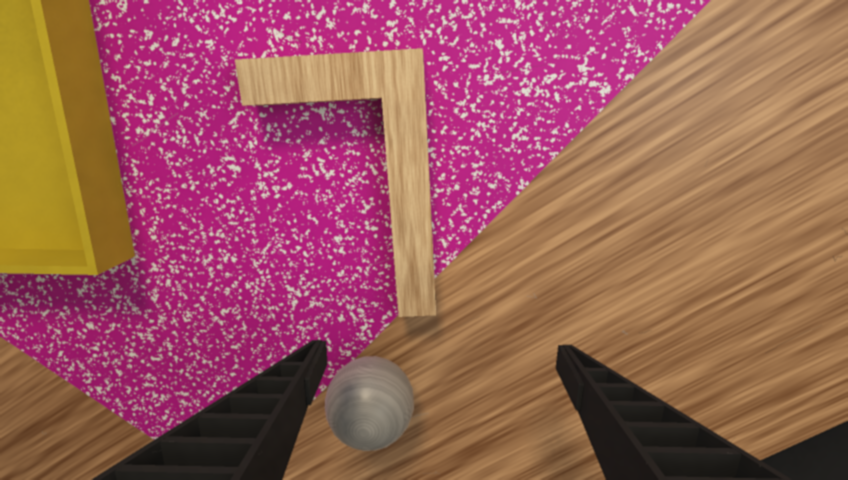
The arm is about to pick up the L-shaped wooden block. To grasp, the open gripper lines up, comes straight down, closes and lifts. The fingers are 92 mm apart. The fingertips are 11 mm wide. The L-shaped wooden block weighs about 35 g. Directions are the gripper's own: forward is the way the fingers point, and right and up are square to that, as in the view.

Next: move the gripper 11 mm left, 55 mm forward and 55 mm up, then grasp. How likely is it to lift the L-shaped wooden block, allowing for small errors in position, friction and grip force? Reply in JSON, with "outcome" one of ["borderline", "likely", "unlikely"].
{"outcome": "likely"}
